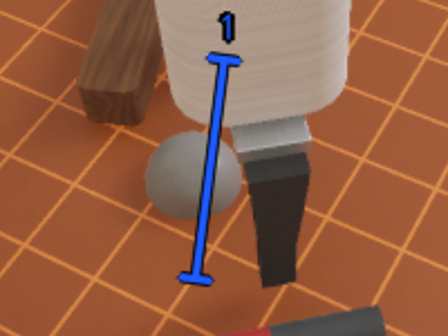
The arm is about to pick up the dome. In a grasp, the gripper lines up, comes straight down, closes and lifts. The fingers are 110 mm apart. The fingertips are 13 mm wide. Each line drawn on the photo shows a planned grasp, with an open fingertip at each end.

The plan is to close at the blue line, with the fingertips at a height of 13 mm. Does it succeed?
No
